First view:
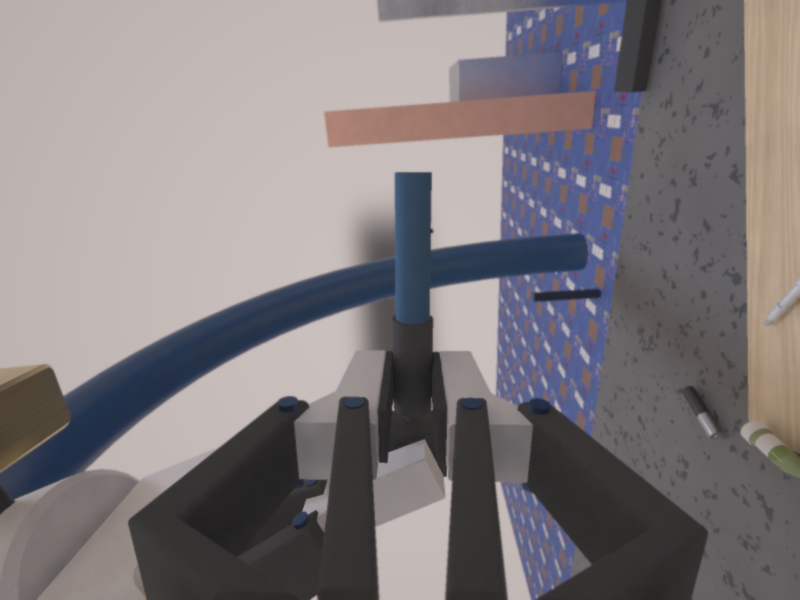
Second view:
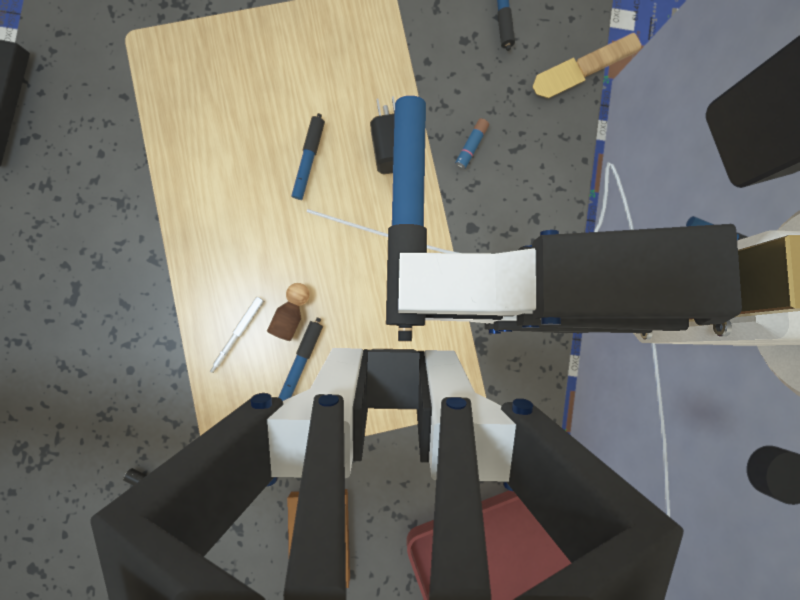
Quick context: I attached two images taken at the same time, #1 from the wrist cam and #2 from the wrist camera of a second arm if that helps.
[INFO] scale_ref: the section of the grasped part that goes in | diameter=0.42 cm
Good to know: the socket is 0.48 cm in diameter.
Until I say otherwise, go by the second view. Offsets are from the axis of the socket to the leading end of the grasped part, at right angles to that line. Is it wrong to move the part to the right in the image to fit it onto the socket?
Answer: Yes
